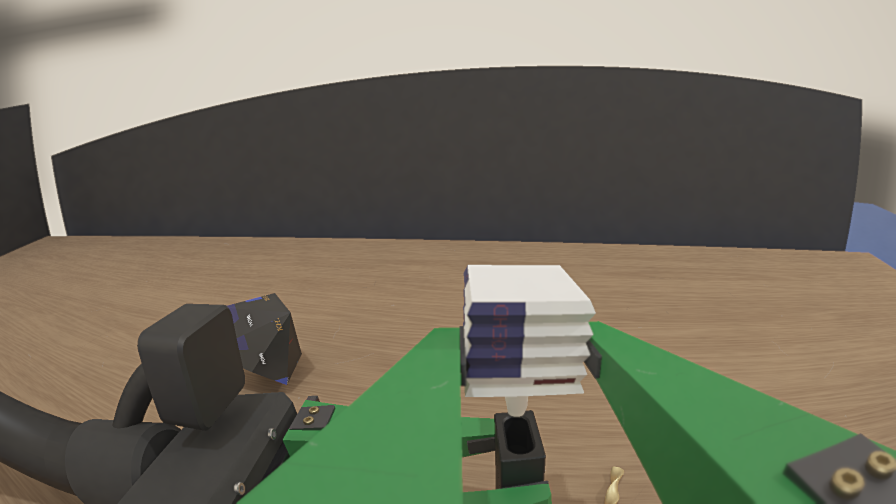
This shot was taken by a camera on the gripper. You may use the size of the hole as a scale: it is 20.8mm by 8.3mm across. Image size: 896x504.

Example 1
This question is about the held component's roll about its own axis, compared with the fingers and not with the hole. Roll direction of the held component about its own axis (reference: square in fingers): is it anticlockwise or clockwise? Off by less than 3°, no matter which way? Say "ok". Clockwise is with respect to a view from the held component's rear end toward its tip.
ok
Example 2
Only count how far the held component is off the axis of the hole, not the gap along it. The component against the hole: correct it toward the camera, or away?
away
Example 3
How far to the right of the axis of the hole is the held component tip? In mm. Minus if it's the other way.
-1.4
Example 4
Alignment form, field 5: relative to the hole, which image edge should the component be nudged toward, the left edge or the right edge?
Right edge
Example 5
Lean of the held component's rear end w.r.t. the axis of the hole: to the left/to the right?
right
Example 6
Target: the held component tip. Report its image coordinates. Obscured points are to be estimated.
(513, 402)
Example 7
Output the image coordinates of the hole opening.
(518, 433)
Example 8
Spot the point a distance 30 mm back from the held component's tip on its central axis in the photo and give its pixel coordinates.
(520, 312)
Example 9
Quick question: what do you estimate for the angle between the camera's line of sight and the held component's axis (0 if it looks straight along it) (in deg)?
56°
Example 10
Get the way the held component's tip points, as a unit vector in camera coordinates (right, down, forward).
[0.00, 0.97, 0.23]
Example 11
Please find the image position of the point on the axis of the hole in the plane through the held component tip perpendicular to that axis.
(518, 395)
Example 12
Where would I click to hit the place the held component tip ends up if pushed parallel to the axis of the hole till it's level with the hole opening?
(513, 440)
